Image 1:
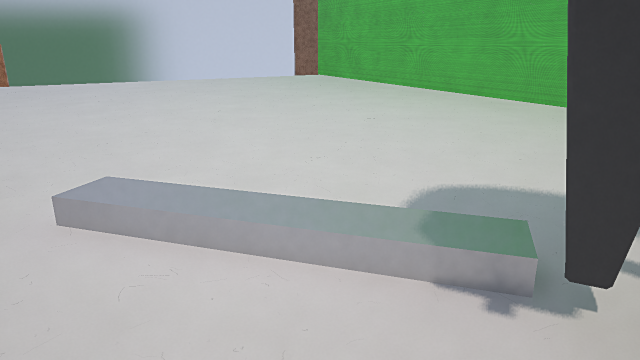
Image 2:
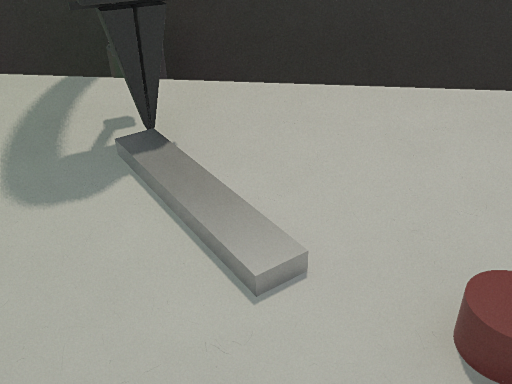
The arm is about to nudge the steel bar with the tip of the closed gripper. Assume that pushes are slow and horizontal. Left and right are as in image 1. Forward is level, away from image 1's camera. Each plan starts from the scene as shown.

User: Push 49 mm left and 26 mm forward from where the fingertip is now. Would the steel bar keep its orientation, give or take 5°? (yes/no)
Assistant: yes

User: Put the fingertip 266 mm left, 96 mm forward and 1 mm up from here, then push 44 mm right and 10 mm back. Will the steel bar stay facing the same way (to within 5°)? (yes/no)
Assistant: yes

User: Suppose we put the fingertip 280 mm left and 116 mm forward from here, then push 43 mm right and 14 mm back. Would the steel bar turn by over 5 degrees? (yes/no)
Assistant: no

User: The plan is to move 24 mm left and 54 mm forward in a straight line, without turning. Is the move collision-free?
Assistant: No.

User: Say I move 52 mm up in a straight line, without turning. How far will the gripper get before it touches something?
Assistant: All the way

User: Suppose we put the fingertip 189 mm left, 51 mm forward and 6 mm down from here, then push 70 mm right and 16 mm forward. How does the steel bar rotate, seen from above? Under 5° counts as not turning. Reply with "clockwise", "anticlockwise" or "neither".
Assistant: clockwise

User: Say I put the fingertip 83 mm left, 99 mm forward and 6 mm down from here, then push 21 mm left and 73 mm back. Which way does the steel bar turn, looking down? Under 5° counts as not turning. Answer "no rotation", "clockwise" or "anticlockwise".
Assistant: clockwise

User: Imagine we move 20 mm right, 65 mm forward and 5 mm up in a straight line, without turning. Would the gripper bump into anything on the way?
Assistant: No.

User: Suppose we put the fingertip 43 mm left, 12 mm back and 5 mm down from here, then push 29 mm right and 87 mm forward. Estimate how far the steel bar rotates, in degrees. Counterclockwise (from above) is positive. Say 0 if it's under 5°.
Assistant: 26

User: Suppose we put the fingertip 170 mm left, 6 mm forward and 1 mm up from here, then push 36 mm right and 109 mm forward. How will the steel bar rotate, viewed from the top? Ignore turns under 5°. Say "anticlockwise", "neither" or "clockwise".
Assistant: clockwise

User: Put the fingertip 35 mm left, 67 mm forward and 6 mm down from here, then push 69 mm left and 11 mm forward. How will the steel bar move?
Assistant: It slides along with almost no turn.

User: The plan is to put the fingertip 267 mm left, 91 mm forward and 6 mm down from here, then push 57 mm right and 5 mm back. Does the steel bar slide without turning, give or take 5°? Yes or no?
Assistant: Yes

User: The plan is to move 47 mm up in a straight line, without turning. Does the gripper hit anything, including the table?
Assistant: No

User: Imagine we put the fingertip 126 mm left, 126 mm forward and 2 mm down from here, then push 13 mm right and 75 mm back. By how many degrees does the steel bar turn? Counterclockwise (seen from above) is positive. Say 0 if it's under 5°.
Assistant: -10

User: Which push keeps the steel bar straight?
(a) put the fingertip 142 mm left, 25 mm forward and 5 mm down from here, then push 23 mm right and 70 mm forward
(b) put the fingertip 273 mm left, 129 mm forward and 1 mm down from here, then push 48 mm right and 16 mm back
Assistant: (b)
